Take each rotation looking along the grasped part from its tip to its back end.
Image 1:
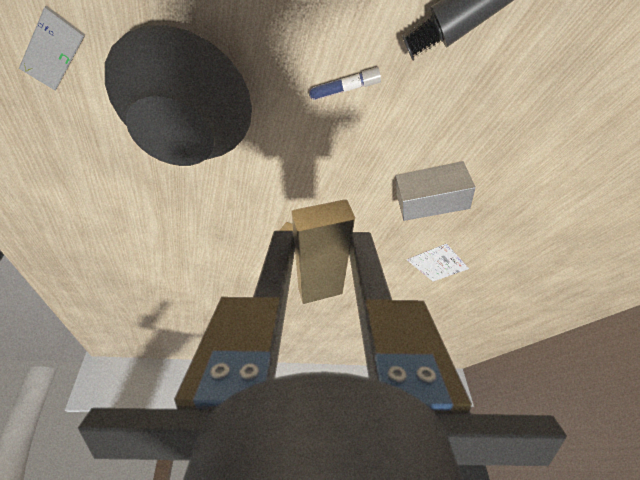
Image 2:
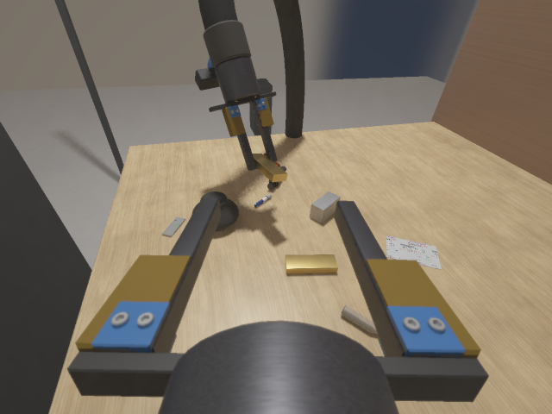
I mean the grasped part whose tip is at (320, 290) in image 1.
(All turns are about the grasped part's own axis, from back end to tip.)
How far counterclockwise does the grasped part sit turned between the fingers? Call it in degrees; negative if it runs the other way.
-17
